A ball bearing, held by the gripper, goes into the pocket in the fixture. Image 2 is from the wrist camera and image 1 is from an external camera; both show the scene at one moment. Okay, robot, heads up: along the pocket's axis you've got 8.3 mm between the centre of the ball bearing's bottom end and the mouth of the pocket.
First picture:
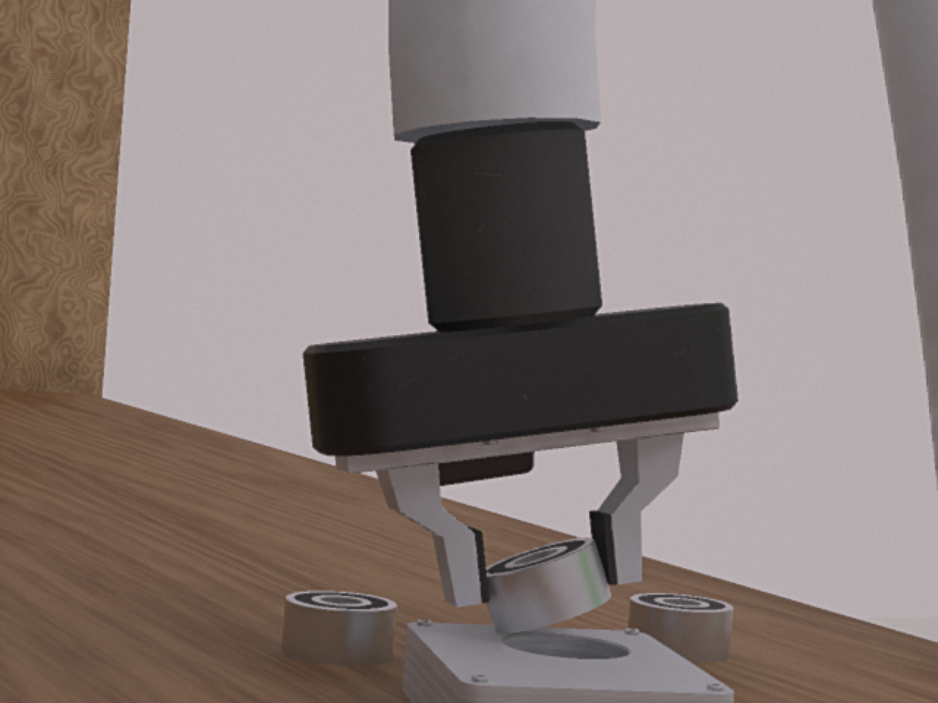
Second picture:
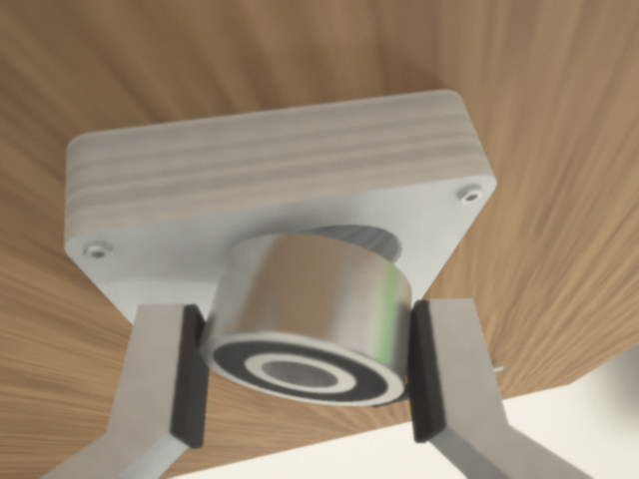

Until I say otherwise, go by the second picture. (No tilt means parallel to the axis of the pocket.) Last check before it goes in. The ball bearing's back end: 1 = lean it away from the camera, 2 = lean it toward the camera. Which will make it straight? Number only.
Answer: 1
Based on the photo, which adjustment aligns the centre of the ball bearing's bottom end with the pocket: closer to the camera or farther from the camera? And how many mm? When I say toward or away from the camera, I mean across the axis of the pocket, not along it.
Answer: Farther, 11 mm
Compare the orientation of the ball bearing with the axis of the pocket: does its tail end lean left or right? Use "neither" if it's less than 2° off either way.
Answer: Left
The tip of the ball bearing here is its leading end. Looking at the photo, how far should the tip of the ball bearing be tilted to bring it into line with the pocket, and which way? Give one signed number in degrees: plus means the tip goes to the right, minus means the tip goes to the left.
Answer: -20°
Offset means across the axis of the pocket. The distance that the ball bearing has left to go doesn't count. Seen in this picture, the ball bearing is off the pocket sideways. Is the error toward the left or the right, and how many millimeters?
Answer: Toward the left, 1 mm
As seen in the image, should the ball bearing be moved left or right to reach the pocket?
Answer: Right
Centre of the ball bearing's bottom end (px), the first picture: (553, 612)
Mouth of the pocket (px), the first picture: (566, 645)
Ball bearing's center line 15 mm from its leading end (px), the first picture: (539, 567)
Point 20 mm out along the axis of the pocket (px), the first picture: (571, 581)
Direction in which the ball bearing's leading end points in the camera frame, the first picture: [0.29, 0.95, 0.04]
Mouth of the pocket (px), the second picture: (316, 268)
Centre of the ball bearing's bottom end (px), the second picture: (316, 285)
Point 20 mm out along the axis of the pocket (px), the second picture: (334, 353)
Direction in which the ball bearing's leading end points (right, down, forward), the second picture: [0.17, -0.84, 0.52]
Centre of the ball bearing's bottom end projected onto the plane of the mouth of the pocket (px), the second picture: (308, 249)
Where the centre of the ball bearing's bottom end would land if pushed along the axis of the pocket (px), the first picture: (550, 638)
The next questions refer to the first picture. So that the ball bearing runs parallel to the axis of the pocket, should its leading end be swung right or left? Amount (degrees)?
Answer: Left, 22°
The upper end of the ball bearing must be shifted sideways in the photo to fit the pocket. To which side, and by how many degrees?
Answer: Right, 22°
